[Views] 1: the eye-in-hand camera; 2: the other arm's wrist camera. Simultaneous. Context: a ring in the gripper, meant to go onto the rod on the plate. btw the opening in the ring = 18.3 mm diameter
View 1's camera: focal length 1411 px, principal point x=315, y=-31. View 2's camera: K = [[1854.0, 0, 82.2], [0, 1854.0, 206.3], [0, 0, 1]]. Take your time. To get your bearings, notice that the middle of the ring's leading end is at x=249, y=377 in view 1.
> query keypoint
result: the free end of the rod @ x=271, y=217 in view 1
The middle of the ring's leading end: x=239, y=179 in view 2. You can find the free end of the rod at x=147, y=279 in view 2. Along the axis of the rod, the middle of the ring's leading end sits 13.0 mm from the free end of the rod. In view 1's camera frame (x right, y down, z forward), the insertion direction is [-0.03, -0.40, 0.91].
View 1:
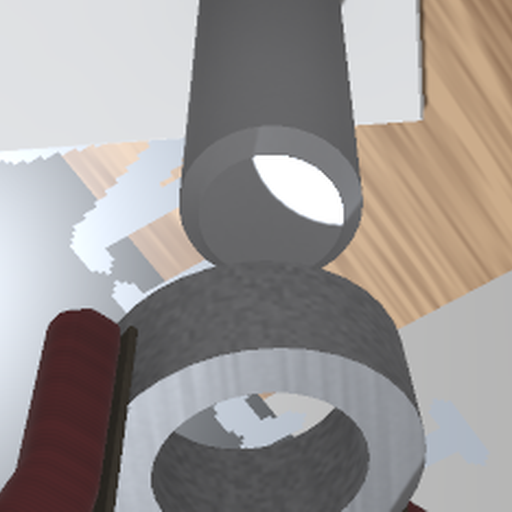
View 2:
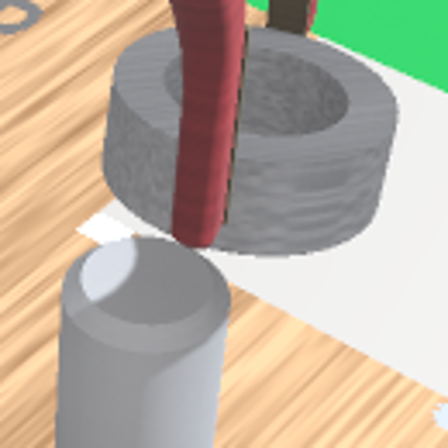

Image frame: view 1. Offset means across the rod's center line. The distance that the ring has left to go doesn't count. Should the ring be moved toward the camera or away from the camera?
toward the camera

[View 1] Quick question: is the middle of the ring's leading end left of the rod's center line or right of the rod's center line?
left

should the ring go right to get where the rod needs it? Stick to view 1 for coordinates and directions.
yes

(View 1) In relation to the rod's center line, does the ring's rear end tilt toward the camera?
no

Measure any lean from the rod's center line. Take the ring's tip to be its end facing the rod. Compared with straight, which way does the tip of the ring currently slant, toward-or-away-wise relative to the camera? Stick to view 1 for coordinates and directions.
Toward the camera
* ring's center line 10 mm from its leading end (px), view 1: x=260, y=467
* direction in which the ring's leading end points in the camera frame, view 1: [-0.13, -0.50, 0.86]
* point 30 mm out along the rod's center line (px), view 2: x=166, y=42
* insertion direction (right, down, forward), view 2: [-0.04, 0.77, 0.64]
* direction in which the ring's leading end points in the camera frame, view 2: [-0.11, 0.84, 0.53]
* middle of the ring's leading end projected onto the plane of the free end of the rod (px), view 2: x=227, y=276
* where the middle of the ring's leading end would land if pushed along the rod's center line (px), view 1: x=251, y=289
